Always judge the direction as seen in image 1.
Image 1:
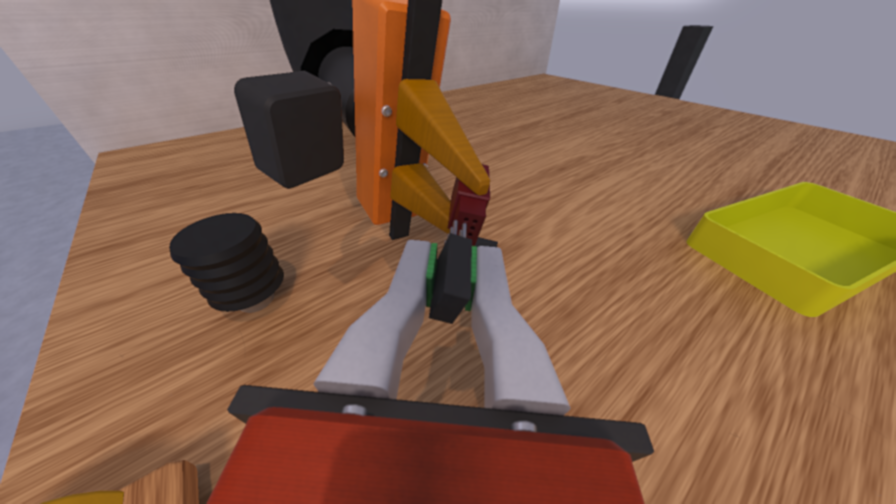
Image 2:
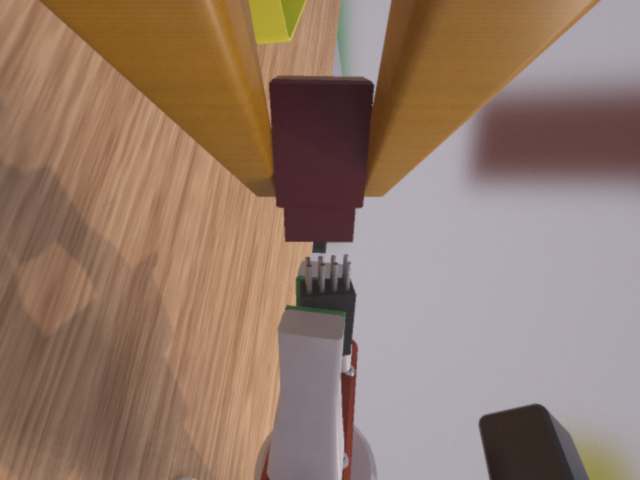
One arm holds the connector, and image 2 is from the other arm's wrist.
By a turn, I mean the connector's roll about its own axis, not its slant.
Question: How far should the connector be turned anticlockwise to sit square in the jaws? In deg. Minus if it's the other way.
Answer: 17

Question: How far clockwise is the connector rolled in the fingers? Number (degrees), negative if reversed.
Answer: 17
